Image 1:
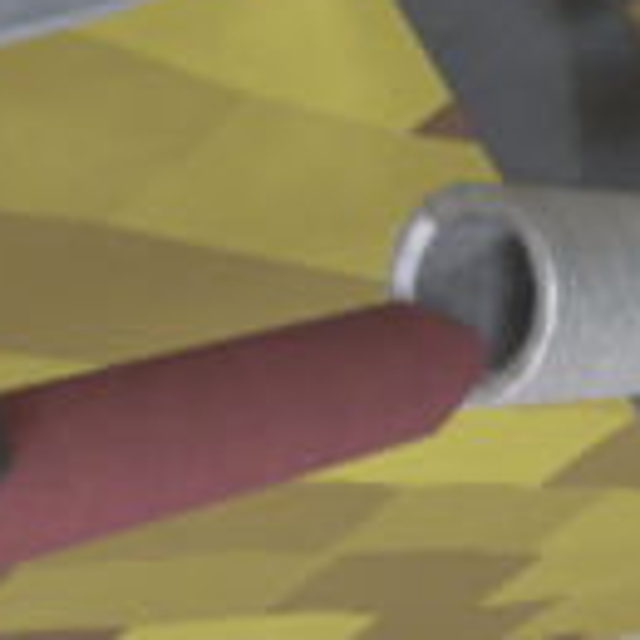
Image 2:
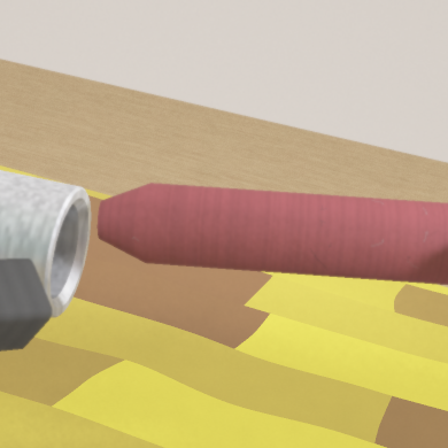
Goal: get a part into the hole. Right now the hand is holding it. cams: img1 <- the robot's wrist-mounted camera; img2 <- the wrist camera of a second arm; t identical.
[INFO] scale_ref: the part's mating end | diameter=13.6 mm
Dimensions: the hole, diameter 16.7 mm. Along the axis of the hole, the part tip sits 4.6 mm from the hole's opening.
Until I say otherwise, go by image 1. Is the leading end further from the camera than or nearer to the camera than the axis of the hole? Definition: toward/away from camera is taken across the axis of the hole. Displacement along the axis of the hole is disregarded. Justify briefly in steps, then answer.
Image 1: leading end at (463, 354), hole at (464, 294)
Image 2: leading end at (100, 219), hole at (70, 253)
Let g be the gap along the axis, d the offset away from image 1's camera, and s the offset downward in image 1
s ≈ 6.0 mm
In image 1 it looks 0.1 mm out along the axis: 0.66 g + 0.75 d - 0.02 s = 0.1
In image 2 it looks 3.8 mm out along the axis: 0.96 g + 0.26 d + 0.06 s = 3.8
Solving: g = 4.6 mm, d = -3.8 mm
Final answer: Nearer
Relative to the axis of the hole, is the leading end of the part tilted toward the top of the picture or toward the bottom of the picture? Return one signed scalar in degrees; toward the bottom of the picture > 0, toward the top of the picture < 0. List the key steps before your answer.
Leading end at (463, 354)
50 mm back along its center line: (41, 468)
If it were straight, that would be at (46, 373)
The difference has a component of 95.5 px toward the bottom of the picture
At about 12.53 px/mm, that's 95.5 / 12.53 = 7.6 mm
Its rear end leans asin(7.6 / 50) = 9° that way, so its leading end points toward the top of the picture
Final answer: -9
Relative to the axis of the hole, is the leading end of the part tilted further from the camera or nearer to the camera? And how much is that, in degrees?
Nearer, 2°
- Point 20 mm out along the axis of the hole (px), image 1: (323, 296)
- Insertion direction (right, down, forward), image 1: [0.71, -0.03, 0.71]
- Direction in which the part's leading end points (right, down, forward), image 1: [0.72, -0.18, 0.67]
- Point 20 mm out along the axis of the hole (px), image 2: (182, 277)
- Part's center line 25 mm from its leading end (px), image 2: (248, 230)
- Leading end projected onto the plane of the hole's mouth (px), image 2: (75, 214)
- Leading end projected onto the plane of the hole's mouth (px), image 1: (493, 353)
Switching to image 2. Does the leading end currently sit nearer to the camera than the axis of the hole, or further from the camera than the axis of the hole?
Nearer
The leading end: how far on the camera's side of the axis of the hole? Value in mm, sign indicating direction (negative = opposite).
2.2
